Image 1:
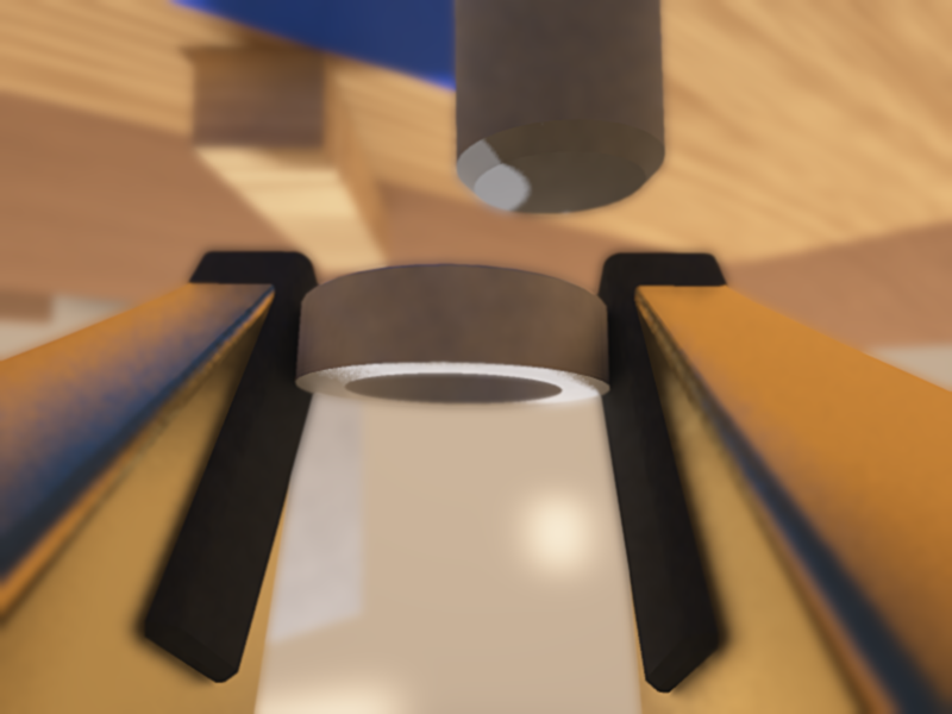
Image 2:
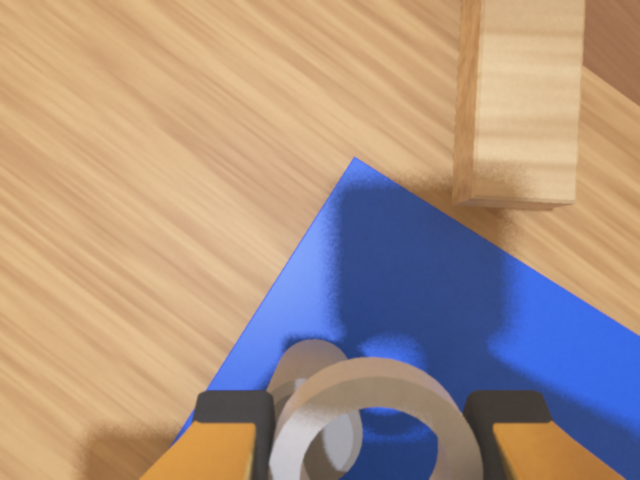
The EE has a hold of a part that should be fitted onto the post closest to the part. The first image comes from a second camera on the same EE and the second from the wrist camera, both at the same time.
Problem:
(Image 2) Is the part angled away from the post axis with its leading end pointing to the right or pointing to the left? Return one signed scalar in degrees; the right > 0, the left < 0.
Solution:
-1
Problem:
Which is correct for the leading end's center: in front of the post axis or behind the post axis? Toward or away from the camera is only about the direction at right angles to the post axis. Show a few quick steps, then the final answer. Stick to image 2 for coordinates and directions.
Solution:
Image 2: leading end at (369, 449), post at (307, 436)
Image 1: leading end at (455, 315), post at (558, 188)
Let g be the gap along the axis, d the offset away from image 2's camera, and s the offset to the right in image 2
s ≈ 7.9 mm
In image 2 it looks 0.5 mm out along the axis: 0.36 g + 0.92 d - 0.14 s = 0.5
In image 1 it looks 8.9 mm out along the axis: 0.94 g - 0.35 d - 0.03 s = 8.9
Solving: g = 9.1 mm, d = -1.8 mm
Answer: In front
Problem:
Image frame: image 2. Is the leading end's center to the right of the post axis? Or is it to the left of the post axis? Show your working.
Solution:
Leading end at (369, 449), post at (307, 436)
Gap along the axis ≈ 9.1 mm
Pushed straight on, it lands at (364, 421)
Its miss has a component of 57.6 px to the right
Scale that way ≈ 7.33 px/mm
Offset = 57.6 / 7.33 = 7.9 mm
Answer: Right
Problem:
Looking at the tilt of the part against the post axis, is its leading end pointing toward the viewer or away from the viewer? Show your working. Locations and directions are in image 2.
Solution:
If it were straight, the part would be seen about 23° from end-on
It's seen about 30° from end-on
Its back end leans 30 - 23 = 7° away from the viewer, so its leading end points toward the viewer
Answer: Toward
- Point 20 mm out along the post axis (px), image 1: (563, 460)
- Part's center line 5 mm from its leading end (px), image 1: (454, 379)
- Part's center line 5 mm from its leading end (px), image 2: (374, 474)
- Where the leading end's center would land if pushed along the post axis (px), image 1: (455, 199)
